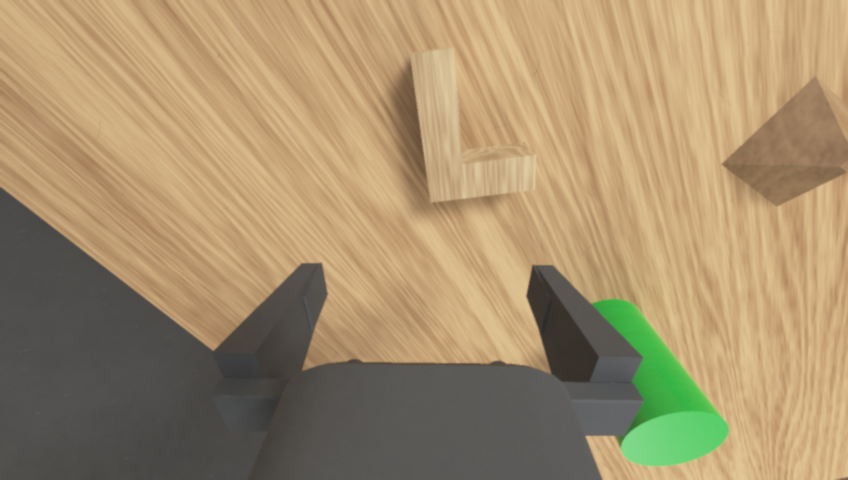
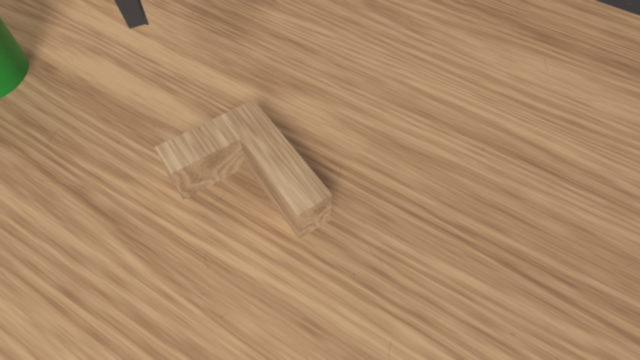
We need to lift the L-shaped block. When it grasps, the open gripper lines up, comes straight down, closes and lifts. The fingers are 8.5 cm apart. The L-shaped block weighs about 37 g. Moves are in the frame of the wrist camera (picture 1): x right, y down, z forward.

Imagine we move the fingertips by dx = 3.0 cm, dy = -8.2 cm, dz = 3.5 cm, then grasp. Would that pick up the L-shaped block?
Yes
